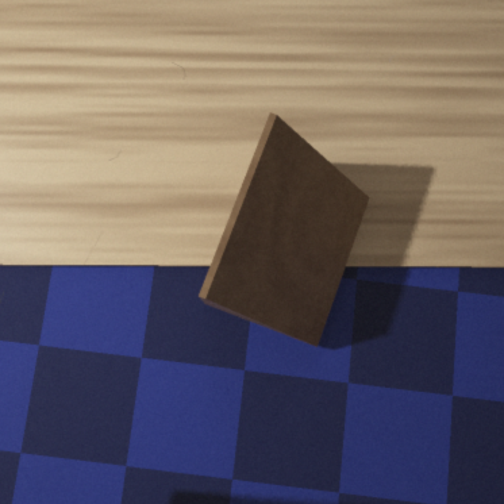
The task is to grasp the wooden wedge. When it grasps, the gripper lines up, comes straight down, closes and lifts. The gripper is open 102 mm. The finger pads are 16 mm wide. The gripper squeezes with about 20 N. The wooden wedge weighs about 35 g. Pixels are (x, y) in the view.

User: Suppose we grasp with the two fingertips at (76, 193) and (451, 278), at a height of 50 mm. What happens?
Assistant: The fingers miss it, and close on air.
